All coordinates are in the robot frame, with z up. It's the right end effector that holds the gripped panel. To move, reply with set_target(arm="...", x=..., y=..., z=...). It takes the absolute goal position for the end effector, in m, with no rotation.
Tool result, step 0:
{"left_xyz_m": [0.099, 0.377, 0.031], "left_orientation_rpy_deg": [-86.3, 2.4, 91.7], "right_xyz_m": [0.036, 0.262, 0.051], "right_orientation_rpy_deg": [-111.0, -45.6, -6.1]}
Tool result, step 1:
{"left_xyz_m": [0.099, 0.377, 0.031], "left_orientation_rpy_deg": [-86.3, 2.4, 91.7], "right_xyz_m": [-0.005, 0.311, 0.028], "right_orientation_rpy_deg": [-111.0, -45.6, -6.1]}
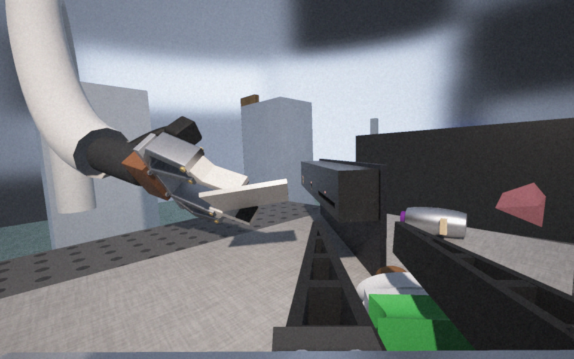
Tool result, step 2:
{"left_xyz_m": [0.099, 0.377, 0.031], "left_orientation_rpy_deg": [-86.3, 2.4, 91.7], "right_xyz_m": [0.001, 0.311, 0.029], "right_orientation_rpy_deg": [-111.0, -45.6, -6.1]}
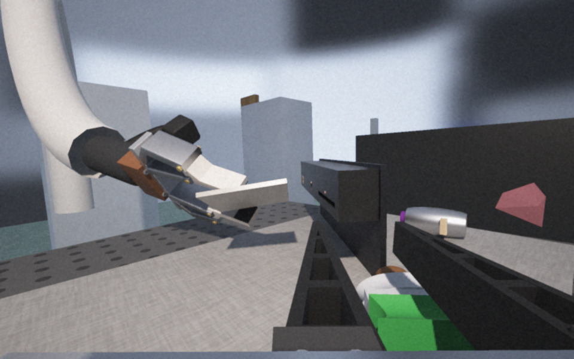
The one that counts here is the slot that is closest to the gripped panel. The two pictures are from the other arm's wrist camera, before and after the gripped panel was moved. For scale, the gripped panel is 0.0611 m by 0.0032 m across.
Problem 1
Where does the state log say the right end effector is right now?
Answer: [0.001, 0.311, 0.029]

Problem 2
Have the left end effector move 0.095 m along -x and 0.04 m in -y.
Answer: set_target(arm="left", x=0.004, y=0.337, z=0.031)
